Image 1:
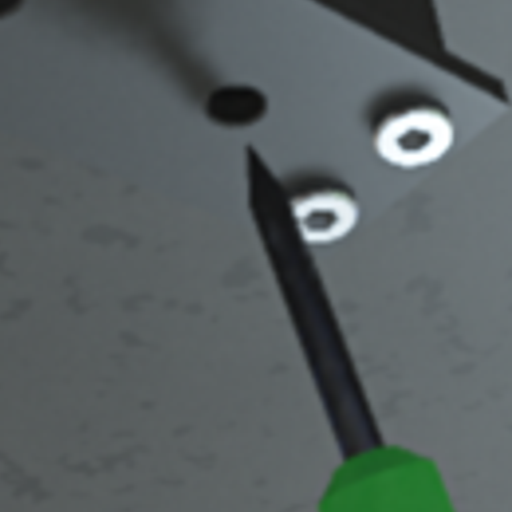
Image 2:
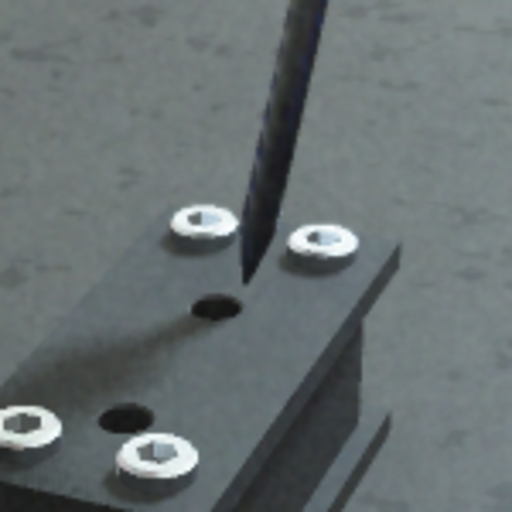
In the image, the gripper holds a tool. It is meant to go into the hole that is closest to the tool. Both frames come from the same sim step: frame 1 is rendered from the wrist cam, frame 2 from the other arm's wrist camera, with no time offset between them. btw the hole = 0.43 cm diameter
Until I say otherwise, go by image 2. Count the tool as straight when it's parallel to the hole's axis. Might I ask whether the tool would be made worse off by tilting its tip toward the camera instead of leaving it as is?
Yes

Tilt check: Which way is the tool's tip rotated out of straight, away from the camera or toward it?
The tip is rotated 18° toward the camera.

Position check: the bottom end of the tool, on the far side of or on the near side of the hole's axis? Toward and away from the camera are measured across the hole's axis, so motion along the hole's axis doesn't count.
far side

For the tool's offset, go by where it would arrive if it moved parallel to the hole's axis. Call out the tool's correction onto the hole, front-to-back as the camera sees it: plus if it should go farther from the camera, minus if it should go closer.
-1.6 mm

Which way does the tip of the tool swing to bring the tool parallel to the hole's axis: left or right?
right

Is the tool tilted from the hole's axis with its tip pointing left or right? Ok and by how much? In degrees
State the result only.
11° left
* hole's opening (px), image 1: (235, 106)
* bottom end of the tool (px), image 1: (248, 145)
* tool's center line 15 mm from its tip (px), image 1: (317, 328)
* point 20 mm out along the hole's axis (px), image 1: (267, 331)
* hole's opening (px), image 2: (215, 306)
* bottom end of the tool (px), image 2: (245, 284)
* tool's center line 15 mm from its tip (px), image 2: (284, 112)
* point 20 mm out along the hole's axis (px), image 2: (217, 88)
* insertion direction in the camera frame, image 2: [0.07, 0.86, 0.51]
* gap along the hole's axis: 1.3 mm
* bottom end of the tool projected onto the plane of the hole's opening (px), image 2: (245, 298)
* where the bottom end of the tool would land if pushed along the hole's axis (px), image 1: (246, 132)

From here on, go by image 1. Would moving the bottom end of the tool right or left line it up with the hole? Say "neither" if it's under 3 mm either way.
neither

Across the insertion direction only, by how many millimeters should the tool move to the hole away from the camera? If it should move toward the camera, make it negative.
-2.9 mm
